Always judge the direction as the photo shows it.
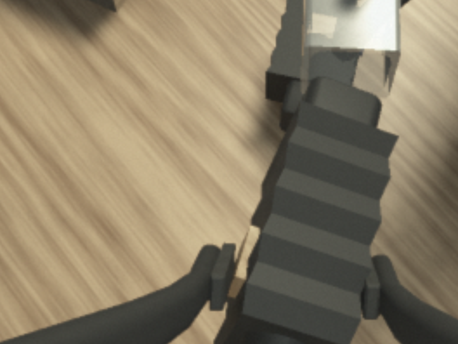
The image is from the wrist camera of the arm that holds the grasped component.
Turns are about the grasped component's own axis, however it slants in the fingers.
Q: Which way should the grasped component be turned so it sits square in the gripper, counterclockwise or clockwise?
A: counterclockwise
